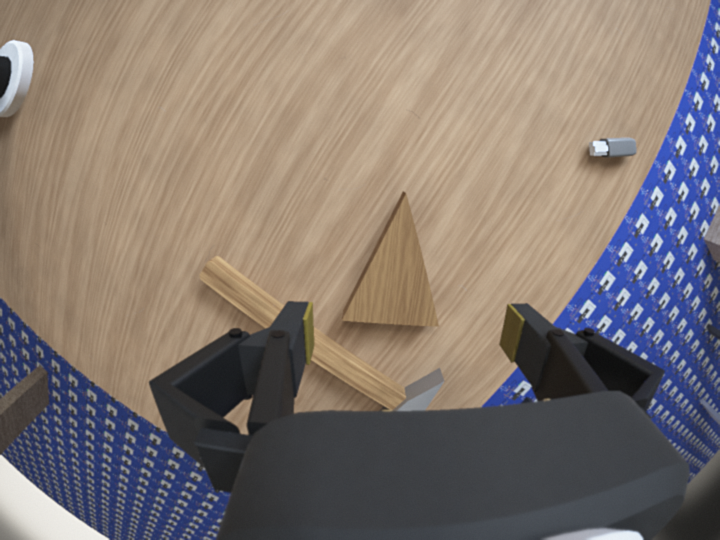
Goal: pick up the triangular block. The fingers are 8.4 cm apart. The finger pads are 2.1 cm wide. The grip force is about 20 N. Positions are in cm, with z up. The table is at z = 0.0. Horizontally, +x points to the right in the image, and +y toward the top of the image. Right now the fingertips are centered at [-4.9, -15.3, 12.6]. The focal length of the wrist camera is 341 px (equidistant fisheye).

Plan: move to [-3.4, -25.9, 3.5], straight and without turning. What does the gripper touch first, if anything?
Nothing

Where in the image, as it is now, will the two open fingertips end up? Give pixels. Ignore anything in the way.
[354, 387] and [455, 386]

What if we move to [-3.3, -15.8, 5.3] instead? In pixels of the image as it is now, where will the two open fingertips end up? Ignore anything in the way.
[354, 278] and [483, 280]

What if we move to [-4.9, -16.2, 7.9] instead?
[325, 300] and [471, 302]

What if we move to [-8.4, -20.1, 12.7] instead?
[251, 406] and [418, 412]

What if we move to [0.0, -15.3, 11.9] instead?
[425, 317] and [580, 313]
